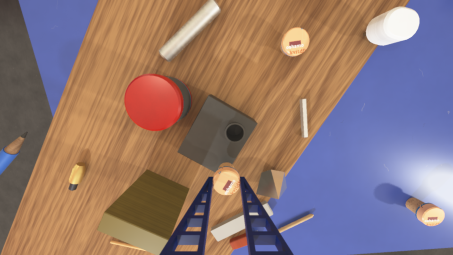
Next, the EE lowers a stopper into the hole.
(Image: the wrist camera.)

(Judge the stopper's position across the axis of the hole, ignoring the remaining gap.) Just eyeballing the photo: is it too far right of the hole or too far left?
It's too far left.

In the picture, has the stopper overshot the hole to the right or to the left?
It has overshot to the left.

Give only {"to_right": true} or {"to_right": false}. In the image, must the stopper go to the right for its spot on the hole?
{"to_right": true}

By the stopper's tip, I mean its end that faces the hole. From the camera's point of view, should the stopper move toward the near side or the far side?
Toward the near side.

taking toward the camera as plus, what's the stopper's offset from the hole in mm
-39 mm

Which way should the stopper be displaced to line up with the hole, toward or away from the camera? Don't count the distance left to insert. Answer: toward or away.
toward
